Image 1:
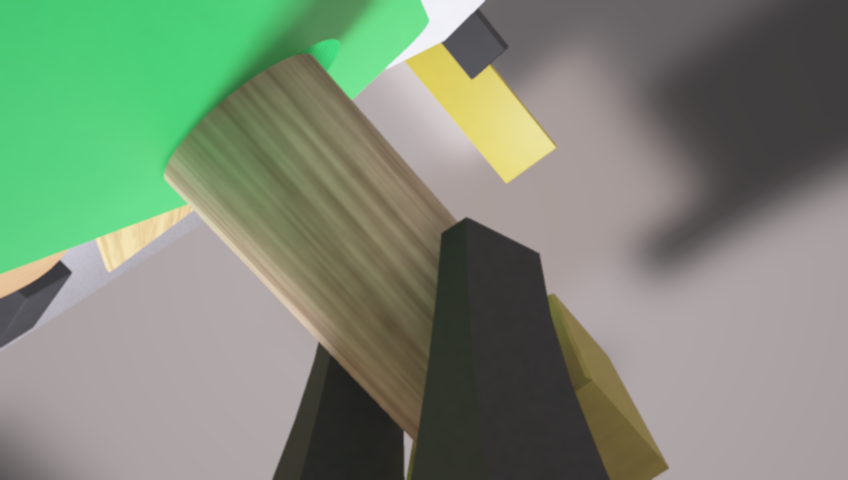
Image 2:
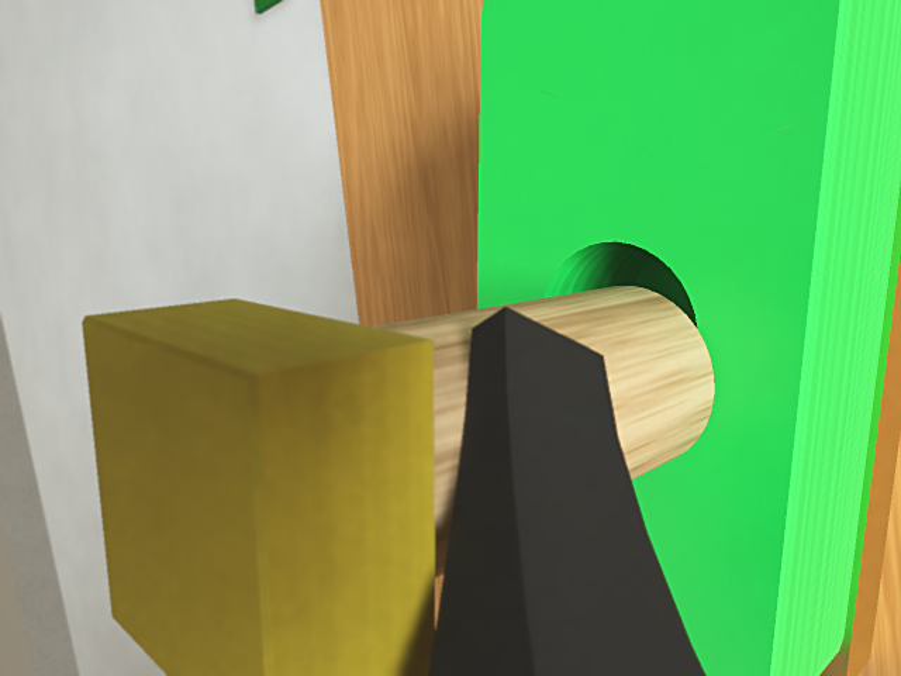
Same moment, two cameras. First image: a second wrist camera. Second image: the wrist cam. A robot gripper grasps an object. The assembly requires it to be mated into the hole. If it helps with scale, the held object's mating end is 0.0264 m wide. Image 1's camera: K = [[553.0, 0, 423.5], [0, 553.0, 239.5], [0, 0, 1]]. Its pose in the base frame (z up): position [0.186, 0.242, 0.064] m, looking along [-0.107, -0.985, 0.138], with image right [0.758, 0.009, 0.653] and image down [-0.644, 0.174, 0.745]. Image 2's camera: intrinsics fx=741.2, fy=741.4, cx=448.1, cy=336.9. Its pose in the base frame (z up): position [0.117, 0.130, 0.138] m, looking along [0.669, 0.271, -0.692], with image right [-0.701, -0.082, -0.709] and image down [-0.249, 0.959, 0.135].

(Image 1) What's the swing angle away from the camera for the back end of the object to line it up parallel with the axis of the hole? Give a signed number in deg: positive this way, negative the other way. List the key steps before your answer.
If it were straight, the object would be seen about 77° from end-on
It's seen about 77° from end-on
Its back end leans 77 - 77 = 0°
Answer: 0

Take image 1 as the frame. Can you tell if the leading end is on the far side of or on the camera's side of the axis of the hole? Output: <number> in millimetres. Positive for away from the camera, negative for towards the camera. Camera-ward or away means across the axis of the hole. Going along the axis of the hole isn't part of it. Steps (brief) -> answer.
Image 1: leading end at (243, 120), hole at (271, 103)
Image 2: leading end at (627, 376), hole at (612, 333)
Let g be the gap along the axis, d the offset away from image 1's camera, and s the offset to the right in image 1
s ≈ -4.6 mm
In image 1 it looks -0.7 mm out along the axis: 0.98 g + 0.21 d + 0.01 s = -0.7
In image 2 it looks 6.5 mm across the axis (down is positive): -0.81 d - 0.59 s = 6.5
Solving: g = 0.3 mm, d = -4.7 mm
Answer: -4.7
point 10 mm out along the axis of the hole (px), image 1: (317, 154)
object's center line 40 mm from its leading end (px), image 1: (431, 327)
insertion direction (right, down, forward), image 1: [-0.65, -0.74, -0.14]
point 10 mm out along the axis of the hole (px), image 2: (571, 343)
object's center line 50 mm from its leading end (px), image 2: (349, 465)
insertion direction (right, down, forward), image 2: [0.71, -0.14, 0.69]
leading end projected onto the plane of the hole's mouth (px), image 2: (628, 375)
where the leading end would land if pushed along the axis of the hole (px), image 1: (241, 118)

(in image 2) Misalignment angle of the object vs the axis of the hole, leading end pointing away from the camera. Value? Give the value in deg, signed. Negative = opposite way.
-1
